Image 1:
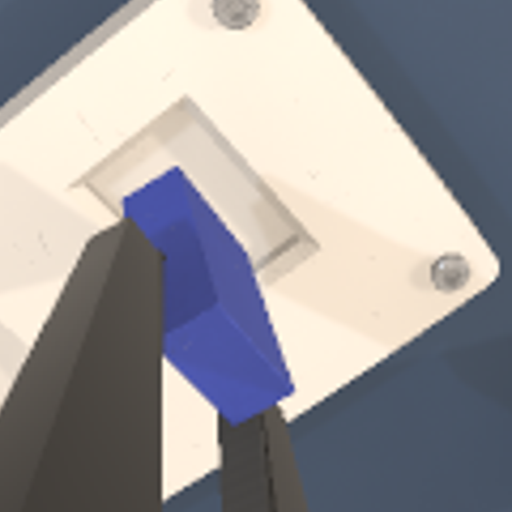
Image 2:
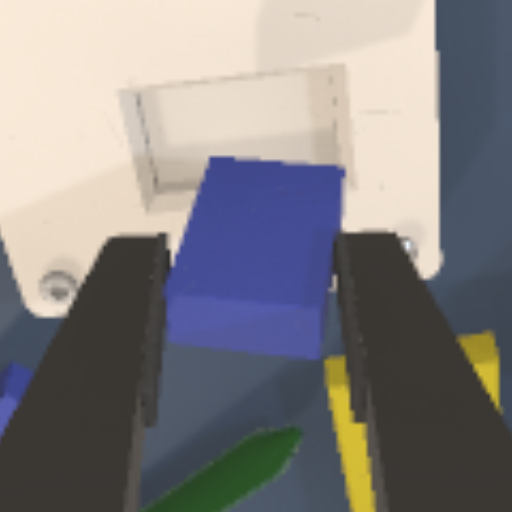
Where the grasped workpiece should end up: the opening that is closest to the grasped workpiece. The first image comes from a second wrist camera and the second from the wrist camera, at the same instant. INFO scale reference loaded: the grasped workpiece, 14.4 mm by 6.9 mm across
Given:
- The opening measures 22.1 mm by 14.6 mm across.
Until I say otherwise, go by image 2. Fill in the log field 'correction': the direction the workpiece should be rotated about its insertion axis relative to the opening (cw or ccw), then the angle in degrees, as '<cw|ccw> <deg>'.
ccw 6
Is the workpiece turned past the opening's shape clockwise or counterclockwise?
clockwise
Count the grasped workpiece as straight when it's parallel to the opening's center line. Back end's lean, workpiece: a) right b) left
b
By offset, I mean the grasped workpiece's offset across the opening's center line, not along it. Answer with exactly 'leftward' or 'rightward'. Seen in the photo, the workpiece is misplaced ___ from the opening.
rightward
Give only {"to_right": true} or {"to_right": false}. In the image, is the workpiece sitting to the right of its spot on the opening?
{"to_right": true}
